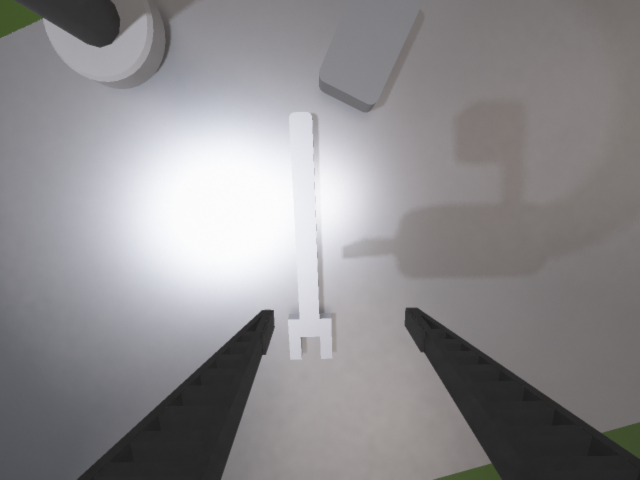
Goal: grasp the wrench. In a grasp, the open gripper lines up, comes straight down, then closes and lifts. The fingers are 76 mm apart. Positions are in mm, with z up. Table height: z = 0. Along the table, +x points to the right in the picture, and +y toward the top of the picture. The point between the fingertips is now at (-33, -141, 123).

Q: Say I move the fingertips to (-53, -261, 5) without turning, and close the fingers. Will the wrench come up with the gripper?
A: No.

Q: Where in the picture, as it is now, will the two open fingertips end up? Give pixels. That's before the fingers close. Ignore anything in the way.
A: (279, 363) and (346, 362)

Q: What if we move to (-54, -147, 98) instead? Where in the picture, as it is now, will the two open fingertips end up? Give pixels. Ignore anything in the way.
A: (250, 309) and (361, 307)

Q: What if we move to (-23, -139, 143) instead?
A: (286, 335) and (436, 332)

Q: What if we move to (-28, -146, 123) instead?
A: (284, 327) and (413, 325)

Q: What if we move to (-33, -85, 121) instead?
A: (271, 224) and (409, 221)

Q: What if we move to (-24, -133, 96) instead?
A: (294, 288) and (406, 286)

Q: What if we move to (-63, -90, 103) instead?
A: (229, 227) and (352, 225)

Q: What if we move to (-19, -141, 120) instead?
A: (299, 315) and (426, 313)
